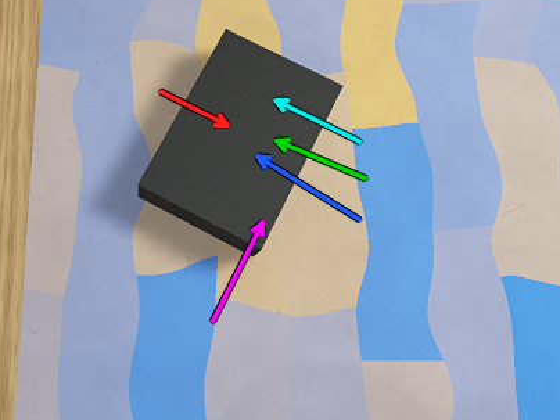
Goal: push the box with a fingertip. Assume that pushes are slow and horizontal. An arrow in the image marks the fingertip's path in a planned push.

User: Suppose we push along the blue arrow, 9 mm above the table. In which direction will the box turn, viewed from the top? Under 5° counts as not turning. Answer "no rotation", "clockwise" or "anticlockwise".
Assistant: no rotation
